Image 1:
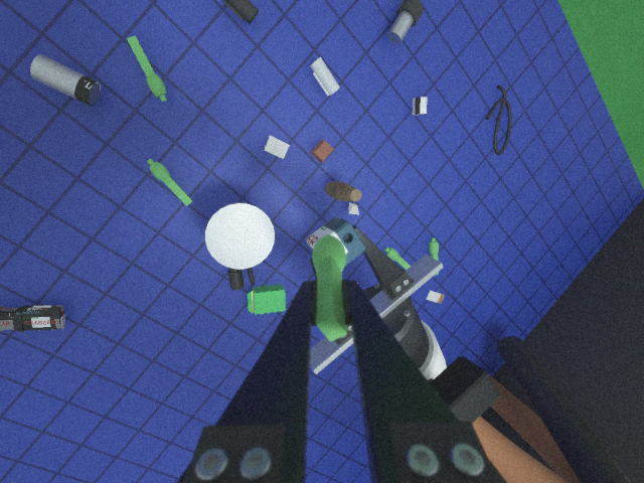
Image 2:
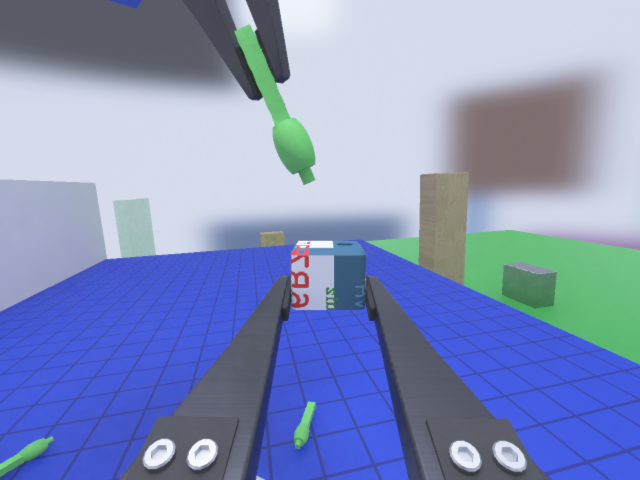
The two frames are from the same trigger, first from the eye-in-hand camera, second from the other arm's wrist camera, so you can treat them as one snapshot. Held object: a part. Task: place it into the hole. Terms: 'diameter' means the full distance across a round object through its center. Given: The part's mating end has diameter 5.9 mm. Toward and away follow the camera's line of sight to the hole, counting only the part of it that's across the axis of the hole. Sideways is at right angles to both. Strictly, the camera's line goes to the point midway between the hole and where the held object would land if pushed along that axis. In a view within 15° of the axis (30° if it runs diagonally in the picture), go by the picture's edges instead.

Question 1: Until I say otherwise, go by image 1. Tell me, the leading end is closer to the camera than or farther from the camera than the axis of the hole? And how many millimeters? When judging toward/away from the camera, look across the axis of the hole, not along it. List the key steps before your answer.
Image 1: leading end at x=328, y=239, hole at x=348, y=238
Image 2: leading end at x=309, y=182, hole at x=344, y=244
Let g be the gap along the axis, d the offset away from image 1's camera, and s the offset downward in image 1
s ≈ 6.2 mm
In image 1 it looks -8.7 mm out along the axis: 0.46 g + 0.89 d - 0.03 s = -8.7
In image 2 it looks 27.1 mm out along the axis: 0.98 g - 0.16 d - 0.09 s = 27.1
Solving: g = 24.6 mm, d = -22.3 mm
So: closer, 22.3 mm

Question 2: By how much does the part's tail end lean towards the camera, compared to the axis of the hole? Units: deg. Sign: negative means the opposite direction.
9

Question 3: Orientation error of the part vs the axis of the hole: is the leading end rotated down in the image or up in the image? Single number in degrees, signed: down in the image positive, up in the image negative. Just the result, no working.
-22

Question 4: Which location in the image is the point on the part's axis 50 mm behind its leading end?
x=330, y=299

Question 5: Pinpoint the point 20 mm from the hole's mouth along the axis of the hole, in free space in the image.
x=362, y=245

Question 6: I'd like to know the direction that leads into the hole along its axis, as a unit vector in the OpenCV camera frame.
[-0.33, -0.23, 0.92]

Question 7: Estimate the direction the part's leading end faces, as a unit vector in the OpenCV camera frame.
[0.00, -0.46, 0.89]

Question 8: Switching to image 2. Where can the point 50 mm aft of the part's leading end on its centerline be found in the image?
x=261, y=70

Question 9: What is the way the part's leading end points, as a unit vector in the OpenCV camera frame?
[0.40, 0.90, 0.17]

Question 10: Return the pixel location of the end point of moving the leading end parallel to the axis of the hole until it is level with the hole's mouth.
x=310, y=236

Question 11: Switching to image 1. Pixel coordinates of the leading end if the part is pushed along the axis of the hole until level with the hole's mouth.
x=314, y=230

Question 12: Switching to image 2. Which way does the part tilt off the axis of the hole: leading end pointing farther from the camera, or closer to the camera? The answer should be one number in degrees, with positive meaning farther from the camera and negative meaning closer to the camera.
1

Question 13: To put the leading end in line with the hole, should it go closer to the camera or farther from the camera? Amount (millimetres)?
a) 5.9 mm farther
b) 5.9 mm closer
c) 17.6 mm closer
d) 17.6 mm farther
c
